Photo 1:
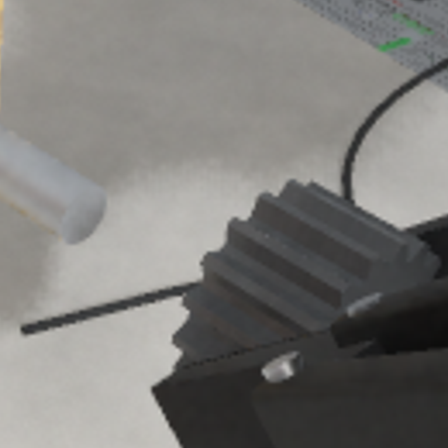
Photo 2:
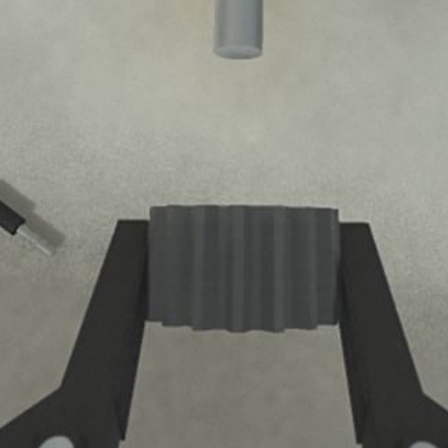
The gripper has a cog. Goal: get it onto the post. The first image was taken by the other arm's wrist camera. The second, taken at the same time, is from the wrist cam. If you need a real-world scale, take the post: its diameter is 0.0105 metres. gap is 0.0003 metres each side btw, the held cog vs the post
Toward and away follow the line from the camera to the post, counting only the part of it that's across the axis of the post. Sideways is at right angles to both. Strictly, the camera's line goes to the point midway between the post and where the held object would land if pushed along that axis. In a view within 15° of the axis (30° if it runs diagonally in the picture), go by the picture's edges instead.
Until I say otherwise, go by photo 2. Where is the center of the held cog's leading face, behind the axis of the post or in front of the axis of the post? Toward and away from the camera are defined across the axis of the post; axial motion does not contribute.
in front

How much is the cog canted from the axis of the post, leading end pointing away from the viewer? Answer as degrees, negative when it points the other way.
0

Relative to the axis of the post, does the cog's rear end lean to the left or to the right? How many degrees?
0 degrees

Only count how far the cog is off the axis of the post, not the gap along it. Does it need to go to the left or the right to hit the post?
left
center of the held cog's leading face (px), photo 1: x=253, y=288
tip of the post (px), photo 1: x=84, y=215
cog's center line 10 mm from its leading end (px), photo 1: x=310, y=323
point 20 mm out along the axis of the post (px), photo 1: x=179, y=276
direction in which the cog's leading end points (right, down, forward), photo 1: [-0.63, -0.39, 0.67]
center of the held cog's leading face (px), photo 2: x=244, y=208
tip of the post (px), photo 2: x=238, y=52
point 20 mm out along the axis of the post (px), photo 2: x=236, y=147
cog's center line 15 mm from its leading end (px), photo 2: x=243, y=292
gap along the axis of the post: 32.2 mm
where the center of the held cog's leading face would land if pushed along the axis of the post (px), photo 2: x=246, y=46
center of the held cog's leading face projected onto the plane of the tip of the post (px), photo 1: x=93, y=188

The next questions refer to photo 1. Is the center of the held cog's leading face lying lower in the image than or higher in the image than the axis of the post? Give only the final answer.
higher
